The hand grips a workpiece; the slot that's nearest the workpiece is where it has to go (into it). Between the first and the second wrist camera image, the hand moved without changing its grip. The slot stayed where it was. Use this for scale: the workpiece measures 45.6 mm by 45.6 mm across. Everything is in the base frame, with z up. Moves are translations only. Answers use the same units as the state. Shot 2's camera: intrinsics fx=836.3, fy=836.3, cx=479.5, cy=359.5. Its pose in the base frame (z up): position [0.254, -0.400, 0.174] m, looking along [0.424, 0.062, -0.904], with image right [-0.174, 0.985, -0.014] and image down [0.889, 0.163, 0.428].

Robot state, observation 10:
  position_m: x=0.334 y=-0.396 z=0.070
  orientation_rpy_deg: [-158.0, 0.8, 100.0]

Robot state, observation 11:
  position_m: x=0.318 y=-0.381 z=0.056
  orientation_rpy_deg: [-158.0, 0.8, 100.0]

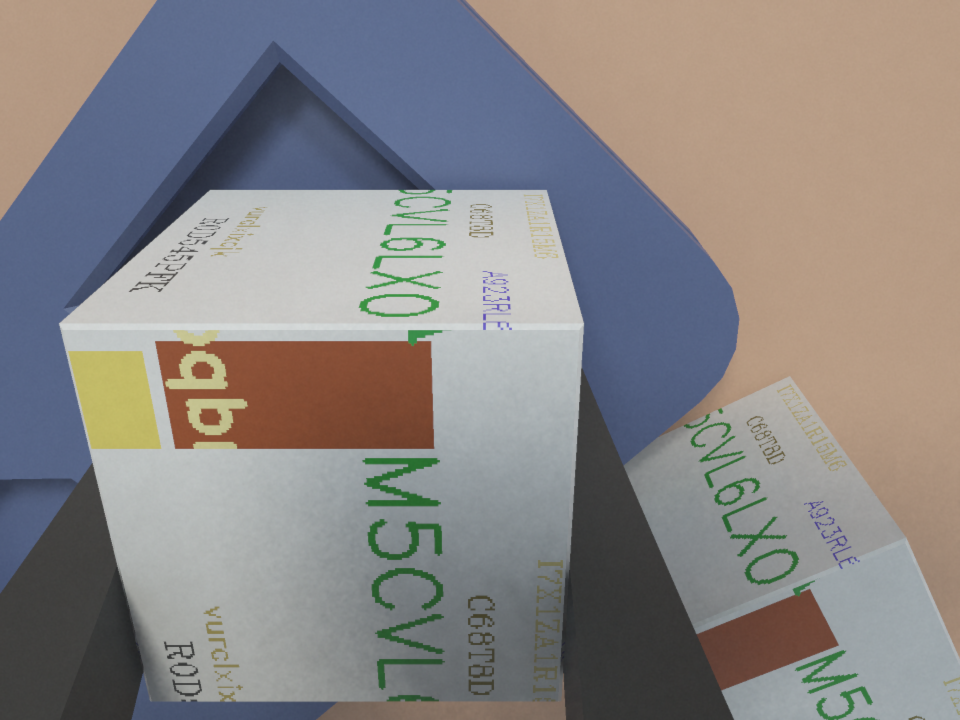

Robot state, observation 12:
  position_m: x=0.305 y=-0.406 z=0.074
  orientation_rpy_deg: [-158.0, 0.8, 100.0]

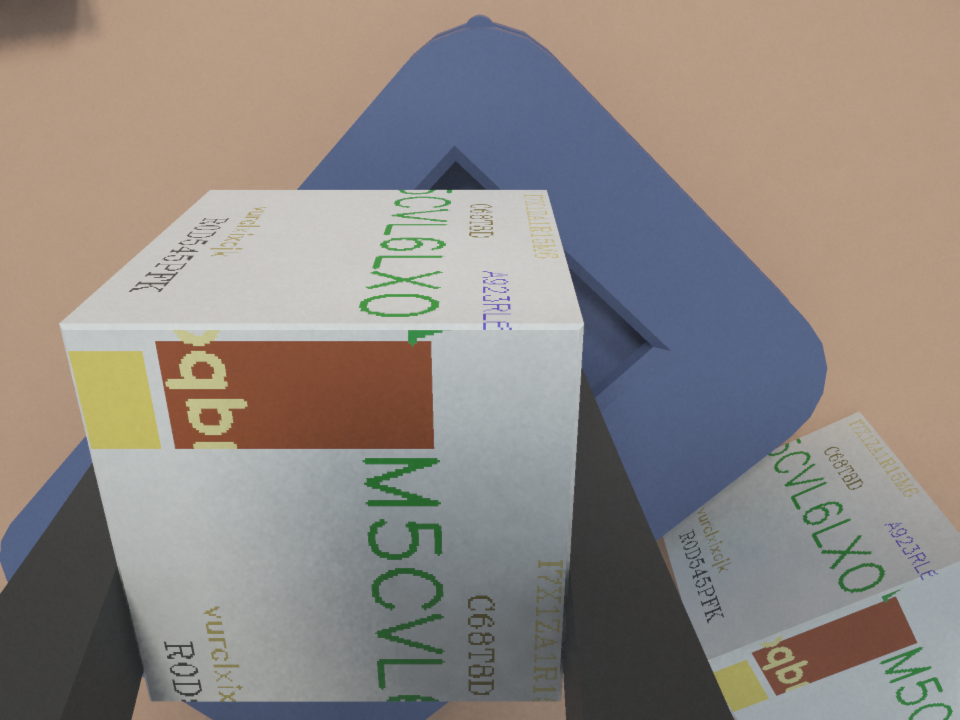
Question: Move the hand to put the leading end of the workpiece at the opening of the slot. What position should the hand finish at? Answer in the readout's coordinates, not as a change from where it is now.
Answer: x=0.315 y=-0.394 z=0.054
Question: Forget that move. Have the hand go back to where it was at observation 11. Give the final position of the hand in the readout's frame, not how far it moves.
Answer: x=0.318 y=-0.381 z=0.056
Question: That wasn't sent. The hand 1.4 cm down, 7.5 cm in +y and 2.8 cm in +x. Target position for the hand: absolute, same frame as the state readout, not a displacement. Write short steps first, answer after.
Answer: Now at x=0.305 y=-0.406 z=0.074
Move by x=0.028 y=0.075 z=-0.014
x: 0.305 + 0.028 = 0.333
y: -0.406 + 0.075 = -0.331
z: 0.074 - 0.014 = 0.060
So: x=0.333 y=-0.331 z=0.060
